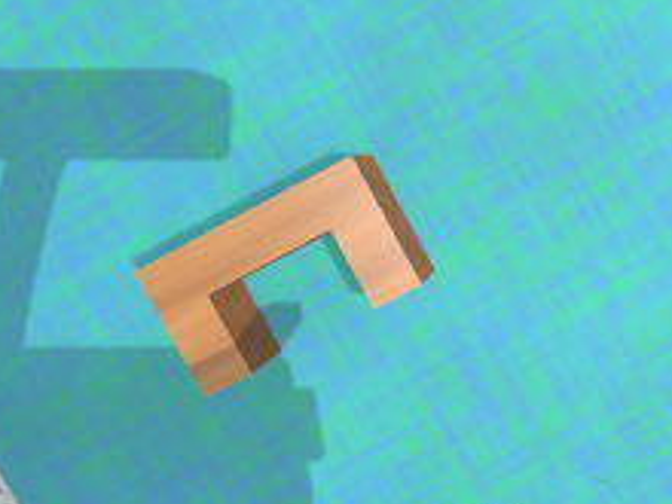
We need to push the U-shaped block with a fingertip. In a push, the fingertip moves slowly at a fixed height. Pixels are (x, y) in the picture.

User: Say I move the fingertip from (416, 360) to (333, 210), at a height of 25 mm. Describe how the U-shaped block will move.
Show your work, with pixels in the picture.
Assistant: In the picture, it goes mostly up.
The center of mass is at (285, 258). Projected to the push's height, it's at (275, 262).
The push's line passes right of the center of mass.
Pushing up, right of the center of mass, turns it counterclockwise.
Answer: It slides, and turns counterclockwise by about 35° (seen from above).
